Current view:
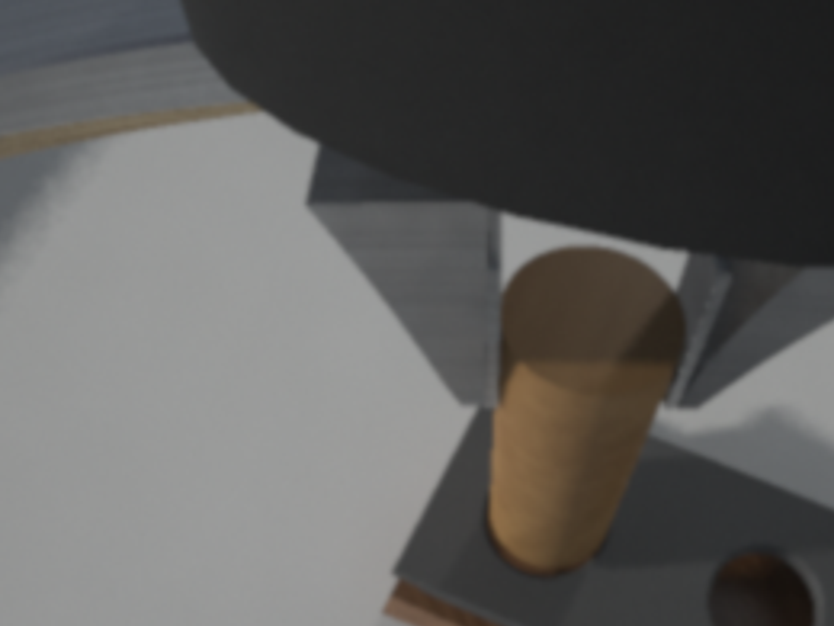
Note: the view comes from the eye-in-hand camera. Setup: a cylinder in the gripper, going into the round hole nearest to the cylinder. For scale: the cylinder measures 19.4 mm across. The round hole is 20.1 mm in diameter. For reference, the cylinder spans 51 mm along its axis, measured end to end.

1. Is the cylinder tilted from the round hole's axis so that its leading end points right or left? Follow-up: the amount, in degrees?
0°
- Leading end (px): (550, 510)
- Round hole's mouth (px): (547, 517)
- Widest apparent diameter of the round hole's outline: 121 px
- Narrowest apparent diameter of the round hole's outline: 111 px
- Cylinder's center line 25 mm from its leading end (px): (567, 437)
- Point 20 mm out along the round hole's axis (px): (560, 463)
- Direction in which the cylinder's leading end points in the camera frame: [0.01, 0.48, 0.88]
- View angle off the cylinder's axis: 23°
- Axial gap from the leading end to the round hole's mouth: 3.1 mm
